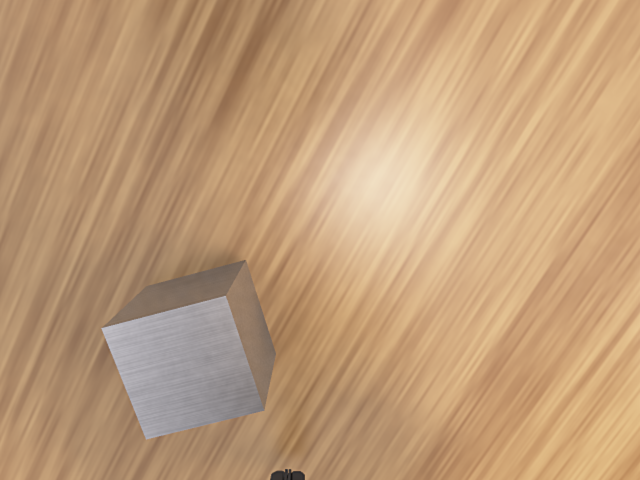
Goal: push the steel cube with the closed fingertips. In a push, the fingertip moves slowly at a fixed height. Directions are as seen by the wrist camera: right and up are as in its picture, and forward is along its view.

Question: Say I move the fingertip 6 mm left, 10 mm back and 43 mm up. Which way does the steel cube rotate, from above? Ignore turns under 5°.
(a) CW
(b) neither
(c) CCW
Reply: c

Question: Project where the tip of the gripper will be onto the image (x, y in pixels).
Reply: (263, 340)

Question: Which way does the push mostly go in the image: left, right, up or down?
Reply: up

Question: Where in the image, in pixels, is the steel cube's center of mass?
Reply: (199, 342)
